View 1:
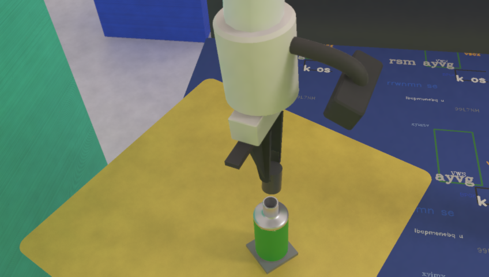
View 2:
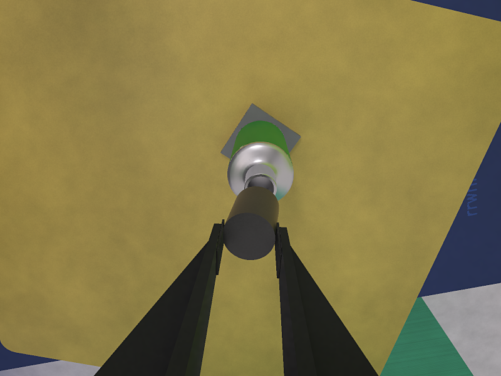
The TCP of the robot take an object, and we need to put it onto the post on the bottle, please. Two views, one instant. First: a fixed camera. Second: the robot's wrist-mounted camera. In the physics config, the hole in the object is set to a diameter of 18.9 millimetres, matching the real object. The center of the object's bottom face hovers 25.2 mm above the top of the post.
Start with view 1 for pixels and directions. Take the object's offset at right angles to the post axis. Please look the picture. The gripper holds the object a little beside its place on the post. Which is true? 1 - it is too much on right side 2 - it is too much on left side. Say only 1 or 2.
1
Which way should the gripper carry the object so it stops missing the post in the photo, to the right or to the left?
It should carry it to the left.
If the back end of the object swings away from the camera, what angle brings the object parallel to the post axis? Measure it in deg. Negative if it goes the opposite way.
-5
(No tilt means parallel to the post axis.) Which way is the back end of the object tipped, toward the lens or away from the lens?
Away from the lens
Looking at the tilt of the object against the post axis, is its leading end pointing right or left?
Left
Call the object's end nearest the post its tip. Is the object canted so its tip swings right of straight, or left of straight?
Left
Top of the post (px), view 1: (270, 202)
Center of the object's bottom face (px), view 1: (271, 187)
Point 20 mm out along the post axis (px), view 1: (270, 191)
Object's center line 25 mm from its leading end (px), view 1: (272, 170)
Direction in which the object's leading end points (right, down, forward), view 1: [0.01, 0.75, 0.66]
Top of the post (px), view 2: (260, 189)
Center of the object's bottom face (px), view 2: (256, 206)
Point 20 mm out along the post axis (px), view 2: (260, 204)
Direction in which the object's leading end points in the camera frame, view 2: [0.13, -0.36, 0.92]
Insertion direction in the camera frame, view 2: [0.02, -0.36, 0.93]
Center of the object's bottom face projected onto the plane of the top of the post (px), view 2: (257, 187)
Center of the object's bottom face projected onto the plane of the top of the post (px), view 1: (271, 201)
